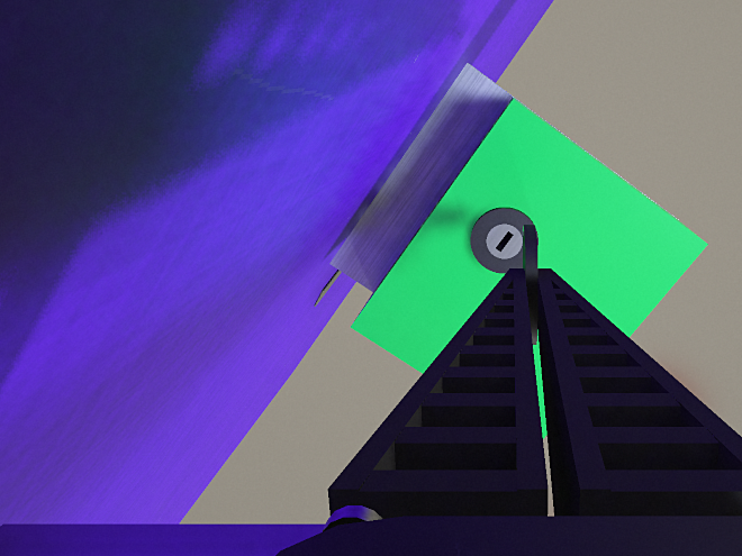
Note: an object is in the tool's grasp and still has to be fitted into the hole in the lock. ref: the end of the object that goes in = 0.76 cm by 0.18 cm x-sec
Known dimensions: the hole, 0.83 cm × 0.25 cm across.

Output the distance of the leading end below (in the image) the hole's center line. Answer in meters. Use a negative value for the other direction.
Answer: -0.0099

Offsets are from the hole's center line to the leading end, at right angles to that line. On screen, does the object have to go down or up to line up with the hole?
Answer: Down

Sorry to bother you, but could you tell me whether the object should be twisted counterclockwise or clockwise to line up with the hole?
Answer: Clockwise

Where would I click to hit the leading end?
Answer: (525,235)

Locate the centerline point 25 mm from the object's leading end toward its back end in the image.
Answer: (527,259)

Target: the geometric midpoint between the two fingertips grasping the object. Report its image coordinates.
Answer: (530,288)

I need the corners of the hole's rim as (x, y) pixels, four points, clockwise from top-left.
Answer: (508,231), (513,234), (500,252), (495,248)

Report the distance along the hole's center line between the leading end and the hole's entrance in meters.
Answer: 0.0266 m

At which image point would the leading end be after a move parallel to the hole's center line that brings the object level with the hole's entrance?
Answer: (523,216)

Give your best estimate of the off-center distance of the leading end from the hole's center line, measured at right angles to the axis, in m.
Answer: 0.0121 m
